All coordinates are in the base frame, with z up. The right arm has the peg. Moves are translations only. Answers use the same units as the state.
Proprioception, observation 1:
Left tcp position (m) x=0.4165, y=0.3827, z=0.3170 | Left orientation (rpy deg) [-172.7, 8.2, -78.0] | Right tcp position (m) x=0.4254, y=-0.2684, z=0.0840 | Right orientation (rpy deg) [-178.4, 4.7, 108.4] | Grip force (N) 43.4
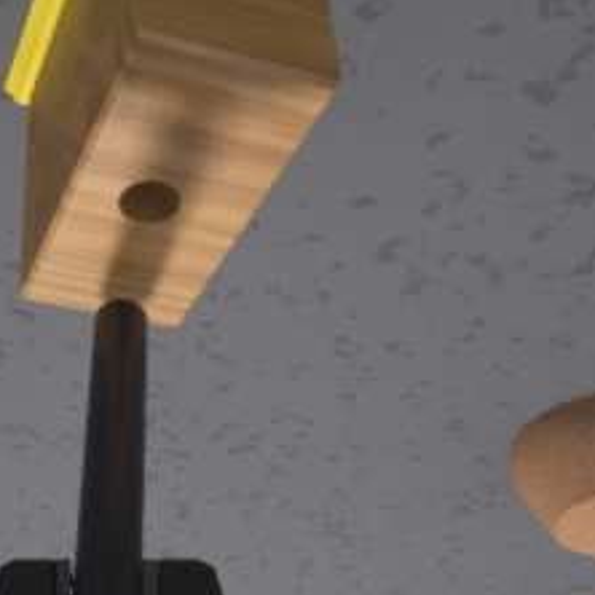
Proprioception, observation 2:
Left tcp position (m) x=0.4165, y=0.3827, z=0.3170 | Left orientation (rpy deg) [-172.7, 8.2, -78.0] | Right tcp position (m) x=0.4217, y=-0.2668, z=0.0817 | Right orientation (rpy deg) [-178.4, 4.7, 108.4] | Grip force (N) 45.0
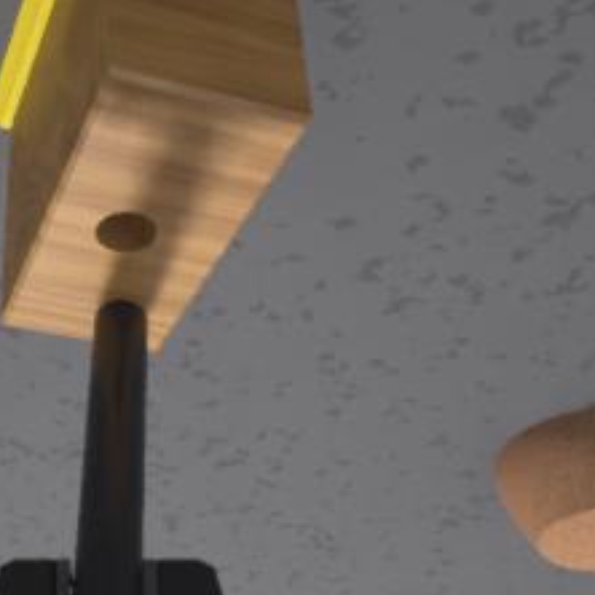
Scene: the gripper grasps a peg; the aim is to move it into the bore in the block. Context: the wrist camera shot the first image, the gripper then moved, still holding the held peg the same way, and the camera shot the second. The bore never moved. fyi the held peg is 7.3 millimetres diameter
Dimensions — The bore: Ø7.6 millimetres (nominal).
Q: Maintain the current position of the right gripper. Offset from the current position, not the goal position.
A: x=0.0000, y=0.0000, z=0.0000
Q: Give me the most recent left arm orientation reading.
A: [-172.7, 8.2, -78.0]
